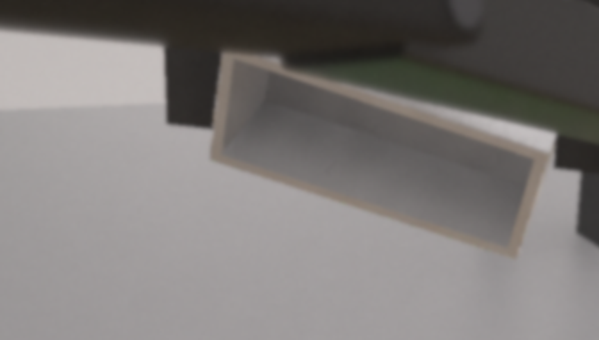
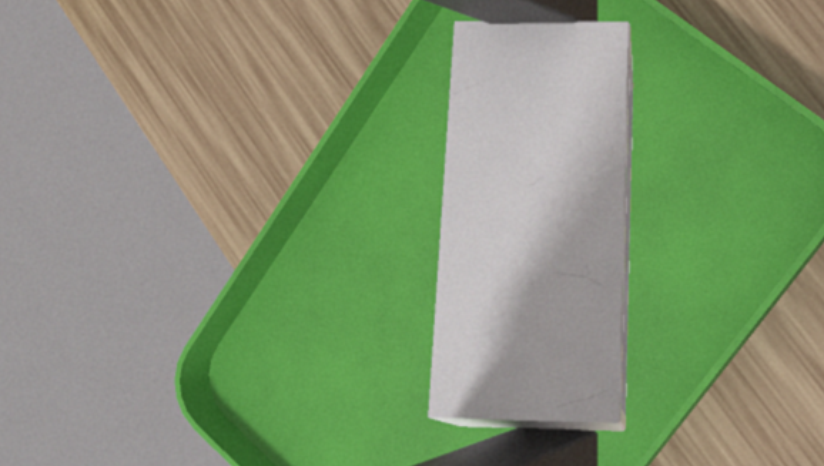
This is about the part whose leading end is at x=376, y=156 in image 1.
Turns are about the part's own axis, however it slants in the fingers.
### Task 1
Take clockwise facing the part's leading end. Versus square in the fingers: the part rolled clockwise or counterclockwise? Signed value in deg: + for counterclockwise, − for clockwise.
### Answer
-13.4

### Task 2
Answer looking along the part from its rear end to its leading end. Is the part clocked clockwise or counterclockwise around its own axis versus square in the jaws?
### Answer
Counterclockwise

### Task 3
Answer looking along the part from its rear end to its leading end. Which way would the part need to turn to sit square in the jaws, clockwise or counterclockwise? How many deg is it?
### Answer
Clockwise, 13.4°

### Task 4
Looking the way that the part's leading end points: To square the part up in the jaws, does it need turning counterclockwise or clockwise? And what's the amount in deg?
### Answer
Clockwise, 13.4°
